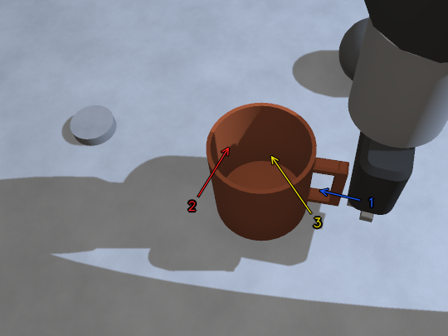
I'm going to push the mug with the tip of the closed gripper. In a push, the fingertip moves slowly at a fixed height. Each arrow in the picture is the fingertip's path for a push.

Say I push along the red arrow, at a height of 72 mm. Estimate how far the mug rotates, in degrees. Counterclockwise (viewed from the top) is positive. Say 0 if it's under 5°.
-33
